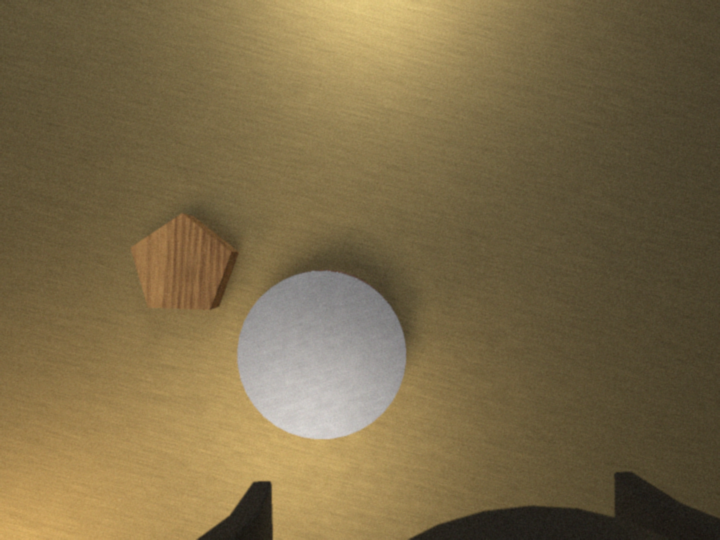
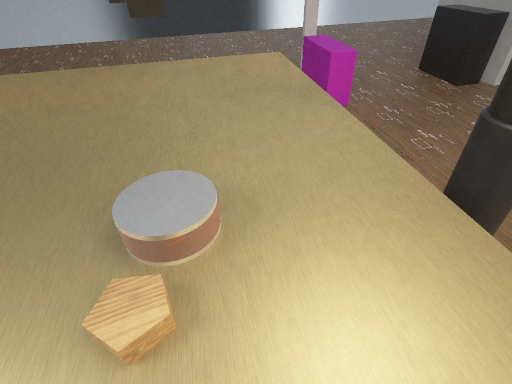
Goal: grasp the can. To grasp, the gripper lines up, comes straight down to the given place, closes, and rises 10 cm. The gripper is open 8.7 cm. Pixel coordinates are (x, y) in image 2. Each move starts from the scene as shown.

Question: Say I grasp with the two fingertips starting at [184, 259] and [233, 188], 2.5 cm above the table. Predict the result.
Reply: A finger catches its edge, and pushes it aside.

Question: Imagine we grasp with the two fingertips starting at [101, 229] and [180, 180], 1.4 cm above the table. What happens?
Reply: It slips out as the fingers close.

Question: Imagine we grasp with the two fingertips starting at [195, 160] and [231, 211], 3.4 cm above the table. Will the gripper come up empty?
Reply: Yes.

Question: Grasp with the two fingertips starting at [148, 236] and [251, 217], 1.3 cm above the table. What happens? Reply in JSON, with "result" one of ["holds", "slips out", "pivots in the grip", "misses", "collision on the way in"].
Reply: {"result": "collision on the way in"}

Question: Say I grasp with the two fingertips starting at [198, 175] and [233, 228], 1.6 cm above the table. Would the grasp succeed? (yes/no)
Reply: no

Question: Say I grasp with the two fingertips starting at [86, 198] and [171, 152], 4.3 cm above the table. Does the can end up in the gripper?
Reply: No

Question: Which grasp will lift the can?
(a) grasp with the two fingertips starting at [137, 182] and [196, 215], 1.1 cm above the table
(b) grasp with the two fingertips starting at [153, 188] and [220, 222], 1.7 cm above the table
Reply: (b)
